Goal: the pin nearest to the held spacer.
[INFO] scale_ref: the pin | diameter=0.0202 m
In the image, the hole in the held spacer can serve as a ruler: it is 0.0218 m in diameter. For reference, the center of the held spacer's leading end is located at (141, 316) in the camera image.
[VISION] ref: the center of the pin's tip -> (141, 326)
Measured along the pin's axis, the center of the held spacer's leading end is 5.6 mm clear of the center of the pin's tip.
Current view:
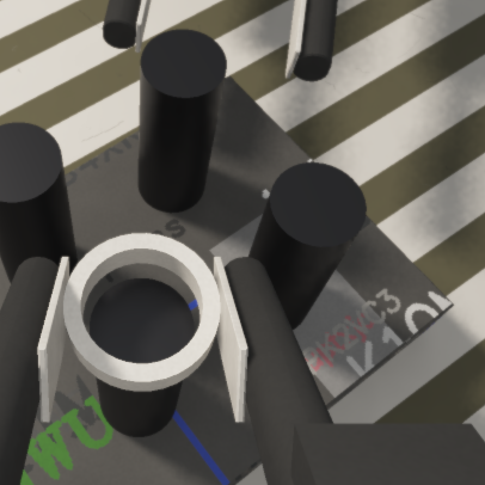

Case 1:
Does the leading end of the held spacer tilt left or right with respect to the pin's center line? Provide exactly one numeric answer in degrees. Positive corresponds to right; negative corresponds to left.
+1
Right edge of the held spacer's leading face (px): (216, 320)
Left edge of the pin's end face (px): (89, 324)
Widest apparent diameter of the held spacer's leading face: 150 px
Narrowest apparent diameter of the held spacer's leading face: 142 px
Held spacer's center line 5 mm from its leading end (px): (141, 307)
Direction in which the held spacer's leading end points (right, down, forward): [0.00, 0.47, 0.88]
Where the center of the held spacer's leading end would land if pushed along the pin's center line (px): (141, 326)
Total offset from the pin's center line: 0 mm
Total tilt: 1°
